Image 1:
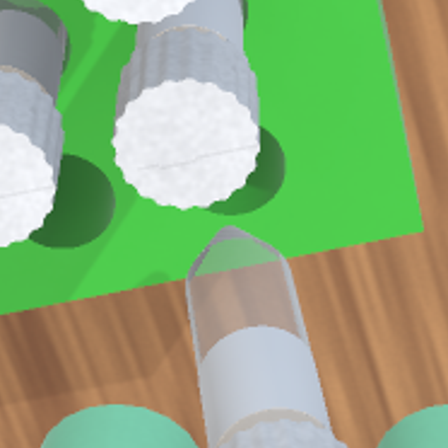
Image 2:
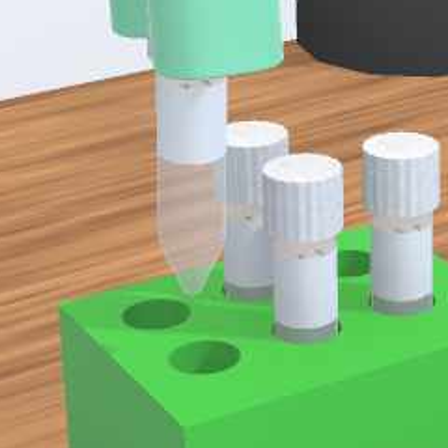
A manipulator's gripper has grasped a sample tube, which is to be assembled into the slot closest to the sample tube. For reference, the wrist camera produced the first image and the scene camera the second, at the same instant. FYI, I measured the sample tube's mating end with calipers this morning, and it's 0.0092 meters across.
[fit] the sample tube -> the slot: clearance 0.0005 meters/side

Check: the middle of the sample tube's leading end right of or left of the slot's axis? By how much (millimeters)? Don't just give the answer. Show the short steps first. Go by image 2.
Leading end at [192, 291], slot at [204, 357]
Gap along the axis ≈ 10.4 mm
Pushed straight in, it lands at [195, 358]
Its miss has a component of 9.0 px left
Scale that way ≈ 7.19 px/mm
Offset = 9.0 / 7.19 = 1.3 mm
Final answer: left, 1.3 mm

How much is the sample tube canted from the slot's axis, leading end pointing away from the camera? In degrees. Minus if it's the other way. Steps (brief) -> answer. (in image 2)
Leading end at [192, 291]
30 mm back along its center line: [191, 95]
If it were straight, that would be at [182, 88]
The difference has a component of 6.6 px toward the camera
At about 2.44 px/mm, that's 6.6 / 2.44 = 2.7 mm
Its back end leans asin(2.7 / 30) = 5° that way, so its leading end points away from the camera
Final answer: 5

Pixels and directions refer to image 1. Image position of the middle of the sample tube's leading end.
[229, 236]

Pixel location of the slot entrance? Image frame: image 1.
[231, 167]

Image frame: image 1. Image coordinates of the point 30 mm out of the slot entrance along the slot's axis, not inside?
[232, 351]

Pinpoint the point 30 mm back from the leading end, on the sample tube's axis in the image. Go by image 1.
[269, 436]

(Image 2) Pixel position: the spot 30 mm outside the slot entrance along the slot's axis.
[195, 159]

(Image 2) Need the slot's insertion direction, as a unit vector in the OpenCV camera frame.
[-0.01, 0.95, 0.32]

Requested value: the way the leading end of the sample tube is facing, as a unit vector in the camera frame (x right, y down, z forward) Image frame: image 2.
[-0.07, 0.92, 0.40]

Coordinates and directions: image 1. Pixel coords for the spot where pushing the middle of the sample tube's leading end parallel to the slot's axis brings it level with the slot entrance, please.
[228, 179]
